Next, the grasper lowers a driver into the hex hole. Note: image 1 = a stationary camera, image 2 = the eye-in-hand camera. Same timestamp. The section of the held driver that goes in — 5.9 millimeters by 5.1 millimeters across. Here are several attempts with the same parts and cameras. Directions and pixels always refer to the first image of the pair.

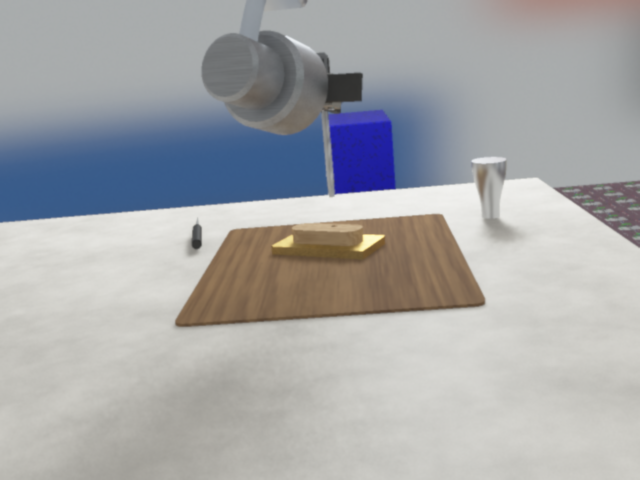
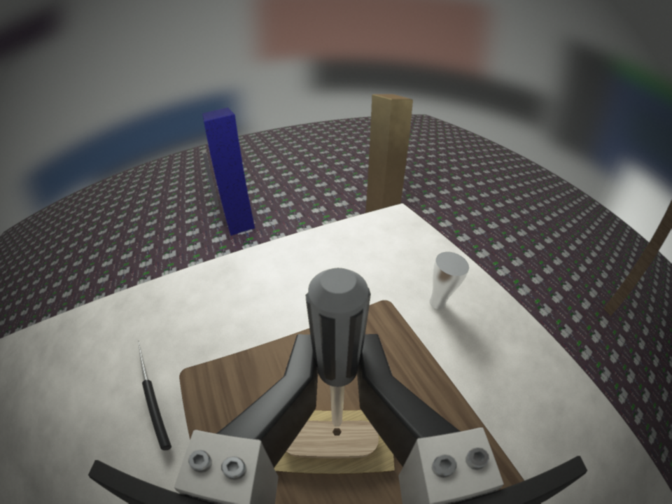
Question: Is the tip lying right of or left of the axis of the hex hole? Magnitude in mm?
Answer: 0.0 mm
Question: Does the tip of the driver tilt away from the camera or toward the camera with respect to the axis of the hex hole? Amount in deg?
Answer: 0°
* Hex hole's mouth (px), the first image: [334, 226]

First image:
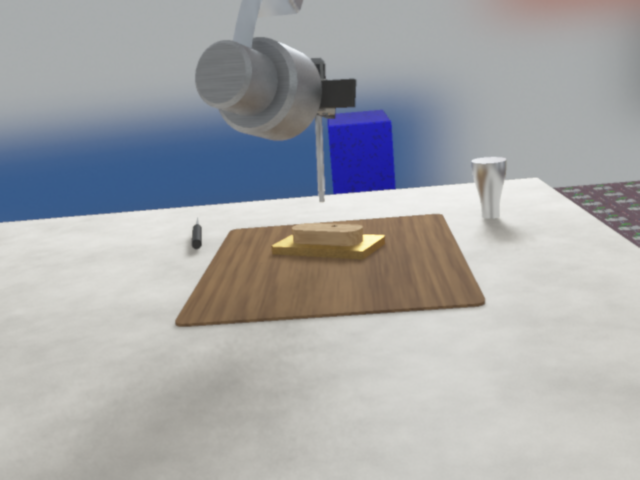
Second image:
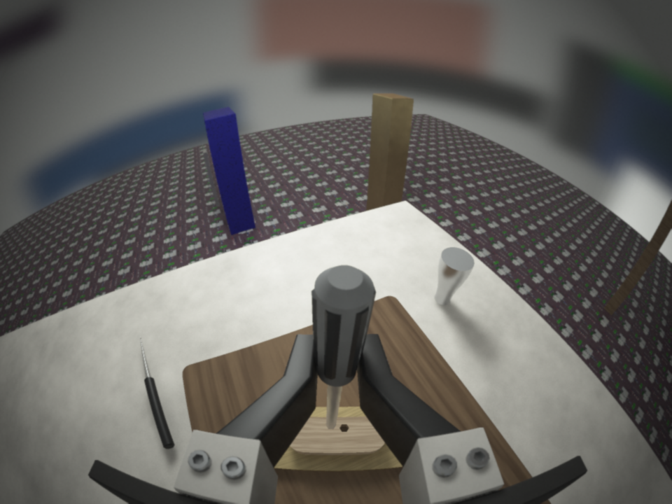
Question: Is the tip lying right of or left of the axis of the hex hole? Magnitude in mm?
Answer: Left, 9.2 mm
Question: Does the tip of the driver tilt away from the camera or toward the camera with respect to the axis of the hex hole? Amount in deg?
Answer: 0°
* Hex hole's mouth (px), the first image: [334, 226]
